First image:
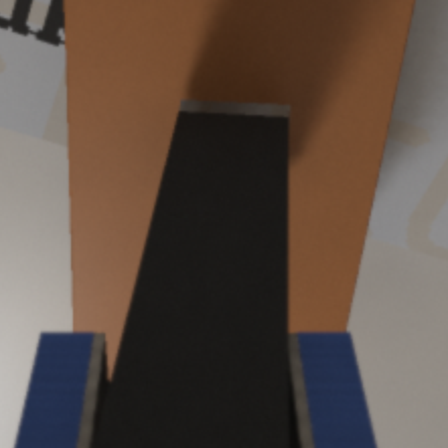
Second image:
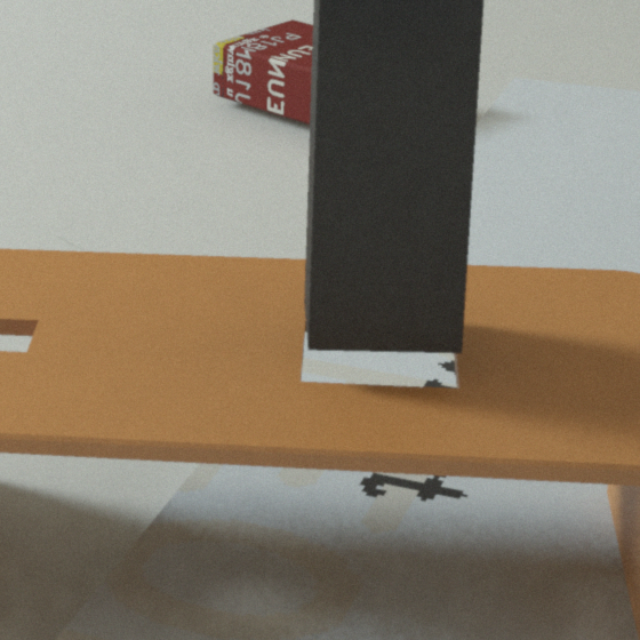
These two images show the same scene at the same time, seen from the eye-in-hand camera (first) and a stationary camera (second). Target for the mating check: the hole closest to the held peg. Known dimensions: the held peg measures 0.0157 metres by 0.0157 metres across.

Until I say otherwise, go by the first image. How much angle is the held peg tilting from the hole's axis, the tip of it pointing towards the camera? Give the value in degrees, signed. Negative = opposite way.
-0.8

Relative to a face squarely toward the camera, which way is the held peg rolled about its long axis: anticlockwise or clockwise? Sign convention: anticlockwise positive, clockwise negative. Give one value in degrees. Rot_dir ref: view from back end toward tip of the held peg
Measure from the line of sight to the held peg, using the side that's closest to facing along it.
4.3

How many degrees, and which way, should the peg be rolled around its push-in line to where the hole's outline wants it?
3.3° clockwise.

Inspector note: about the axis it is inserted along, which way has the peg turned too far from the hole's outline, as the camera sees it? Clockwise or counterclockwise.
counterclockwise

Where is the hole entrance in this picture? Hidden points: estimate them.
(232, 149)

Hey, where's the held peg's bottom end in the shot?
(232, 160)

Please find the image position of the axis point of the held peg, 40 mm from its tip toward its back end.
(206, 375)

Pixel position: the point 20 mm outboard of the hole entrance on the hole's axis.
(238, 234)

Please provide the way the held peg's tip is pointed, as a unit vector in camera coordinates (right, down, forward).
[0.11, -0.48, 0.87]

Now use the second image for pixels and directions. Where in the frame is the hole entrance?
(379, 350)

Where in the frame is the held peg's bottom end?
(379, 326)

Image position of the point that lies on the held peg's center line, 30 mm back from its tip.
(392, 48)

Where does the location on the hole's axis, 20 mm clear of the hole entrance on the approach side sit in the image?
(388, 176)

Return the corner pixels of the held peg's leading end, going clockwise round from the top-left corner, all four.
(304, 301), (447, 304), (462, 353), (307, 350)

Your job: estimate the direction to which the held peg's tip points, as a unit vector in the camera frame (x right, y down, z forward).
[0.01, 0.94, 0.33]

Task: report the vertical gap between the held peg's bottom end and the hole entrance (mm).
2.8 mm

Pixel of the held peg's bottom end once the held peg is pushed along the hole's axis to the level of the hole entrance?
(378, 350)

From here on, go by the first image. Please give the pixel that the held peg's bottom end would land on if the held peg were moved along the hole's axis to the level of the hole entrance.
(231, 149)

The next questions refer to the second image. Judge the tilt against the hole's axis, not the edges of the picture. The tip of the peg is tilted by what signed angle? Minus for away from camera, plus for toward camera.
+6.0°

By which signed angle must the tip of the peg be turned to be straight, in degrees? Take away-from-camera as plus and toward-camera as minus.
+6.0°
